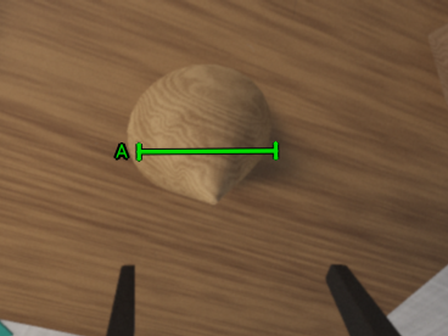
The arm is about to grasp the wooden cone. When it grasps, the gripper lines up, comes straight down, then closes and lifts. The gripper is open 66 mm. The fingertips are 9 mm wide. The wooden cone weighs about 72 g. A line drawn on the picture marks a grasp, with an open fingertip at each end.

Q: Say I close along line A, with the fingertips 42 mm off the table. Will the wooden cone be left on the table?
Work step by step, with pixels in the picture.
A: Open fingertips: (139, 151) and (275, 150)
Way in: clear.
The fingers overlap it by 9 mm from their tips.
They meet a corner or a slope.
That's too steep for friction to hold.
Answer: Yes
